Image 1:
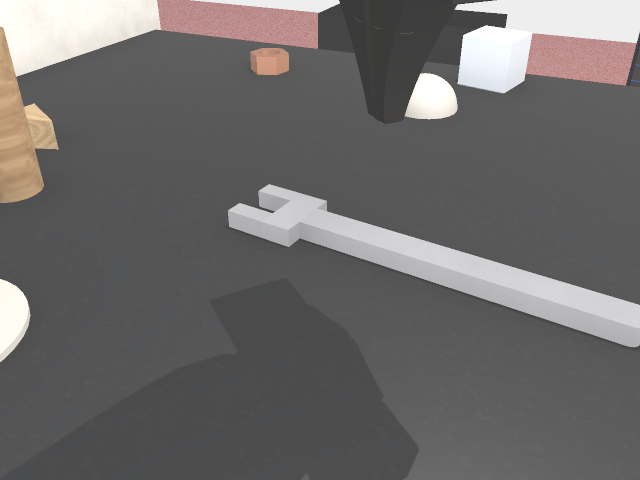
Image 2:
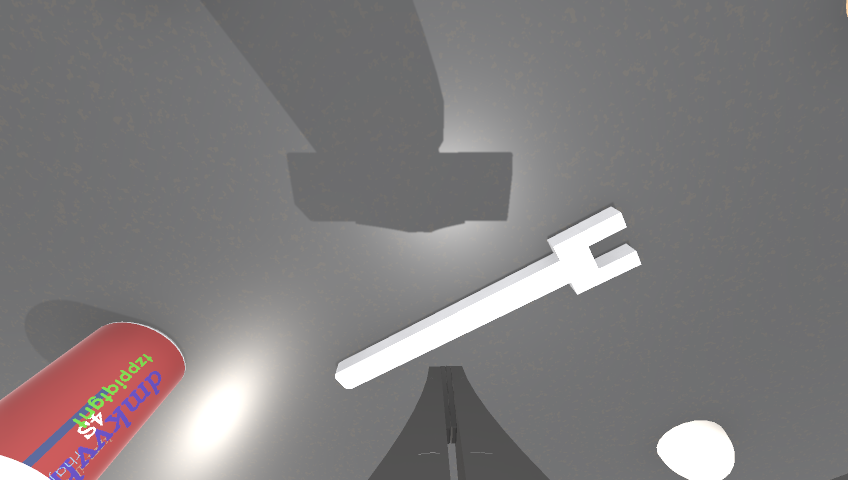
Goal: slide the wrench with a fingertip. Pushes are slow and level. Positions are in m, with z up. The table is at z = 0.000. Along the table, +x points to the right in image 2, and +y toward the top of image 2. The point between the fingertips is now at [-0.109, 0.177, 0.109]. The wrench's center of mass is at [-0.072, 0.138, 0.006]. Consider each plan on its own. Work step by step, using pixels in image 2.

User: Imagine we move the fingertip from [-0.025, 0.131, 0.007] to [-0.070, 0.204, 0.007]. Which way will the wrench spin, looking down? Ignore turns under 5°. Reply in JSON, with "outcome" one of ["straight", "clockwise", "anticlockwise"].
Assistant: Center of mass: [482, 307]
Path: [542, 315] to [492, 228]
Looking along the push, its line passes 0.036 m right of the center of mass.
Pushing on the right turns it counterclockwise.
Answer: {"outcome": "anticlockwise"}

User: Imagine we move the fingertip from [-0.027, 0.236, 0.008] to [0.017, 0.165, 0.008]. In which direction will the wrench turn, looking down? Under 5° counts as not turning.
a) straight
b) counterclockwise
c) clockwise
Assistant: Center of mass: [482, 307]
Path: [564, 182] to [607, 278]
Looking along the push, its line passes 0.090 m left of the center of mass.
Pushing on the left turns it clockwise.
Answer: c
